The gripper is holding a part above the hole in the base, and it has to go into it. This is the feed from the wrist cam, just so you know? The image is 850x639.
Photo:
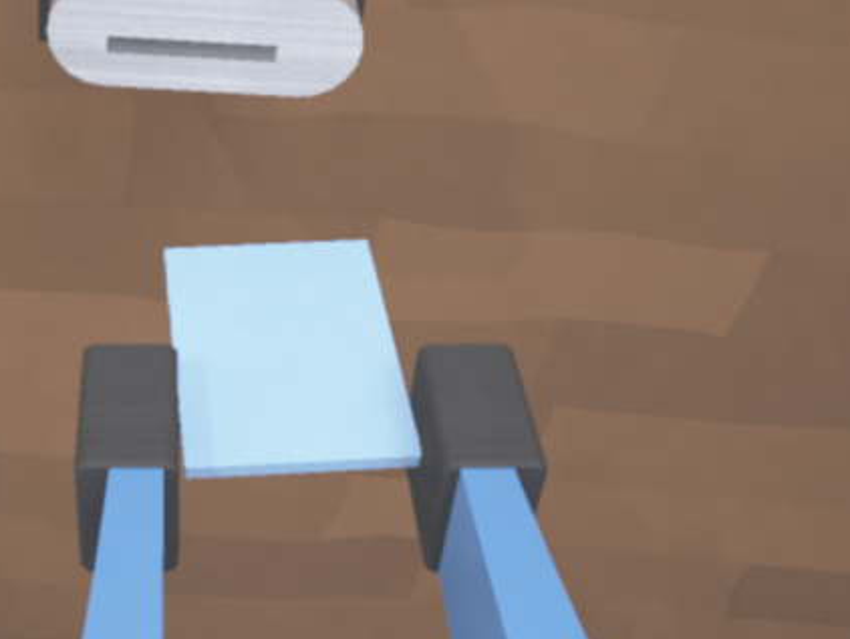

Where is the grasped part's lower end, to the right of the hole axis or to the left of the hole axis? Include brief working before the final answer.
Leading end at (265, 249), hole at (192, 49)
Gap along the axis ≈ 44.0 mm
Pushed straight in, it lands at (247, 60)
Its miss has a component of 55.0 px right
Scale that way ≈ 6.92 px/mm
Offset = 55.0 / 6.92 = 7.9 mm
Answer: right
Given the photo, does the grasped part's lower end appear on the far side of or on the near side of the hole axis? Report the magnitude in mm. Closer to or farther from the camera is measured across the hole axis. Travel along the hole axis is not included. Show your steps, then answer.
Leading end at (265, 249), hole at (192, 49)
Gap along the axis ≈ 44.0 mm
Pushed straight in, it lands at (247, 60)
Its miss has a component of 14.8 px to the far side
Scale that way ≈ 6.07 px/mm
Offset = 14.8 / 6.07 = 2.4 mm
Answer: far side, 2.4 mm
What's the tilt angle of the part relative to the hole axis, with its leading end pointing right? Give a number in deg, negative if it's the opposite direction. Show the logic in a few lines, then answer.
Leading end at (265, 249)
30 mm back along its center line: (300, 451)
If it were straight, that would be at (282, 436)
The difference has a component of 17.6 px right
At about 9.9 px/mm, that's 17.6 / 9.9 = 1.8 mm
Its rear end leans asin(1.8 / 30) = 3° that way, so its leading end points left
Answer: -3
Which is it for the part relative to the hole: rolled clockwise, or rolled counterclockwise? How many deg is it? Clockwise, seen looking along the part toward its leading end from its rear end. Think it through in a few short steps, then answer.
Across its leading end, its midline runs from (164, 254) to (365, 245)
Matched to the hole, that would run from (164, 249) to (364, 250)
So it's rolled about 4° counterclockwise
Answer: counterclockwise, 4°
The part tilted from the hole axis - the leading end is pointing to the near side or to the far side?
near side
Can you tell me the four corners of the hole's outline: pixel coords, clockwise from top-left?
(107, 35), (278, 45), (275, 62), (106, 52)
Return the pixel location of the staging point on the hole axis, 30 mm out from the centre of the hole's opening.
(195, 169)
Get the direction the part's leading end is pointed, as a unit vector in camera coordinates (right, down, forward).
[-0.07, -0.70, 0.71]
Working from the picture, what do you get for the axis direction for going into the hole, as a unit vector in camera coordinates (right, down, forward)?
[0.00, -0.64, 0.77]
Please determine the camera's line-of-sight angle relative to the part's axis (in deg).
44°
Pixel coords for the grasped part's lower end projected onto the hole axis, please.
(197, 237)
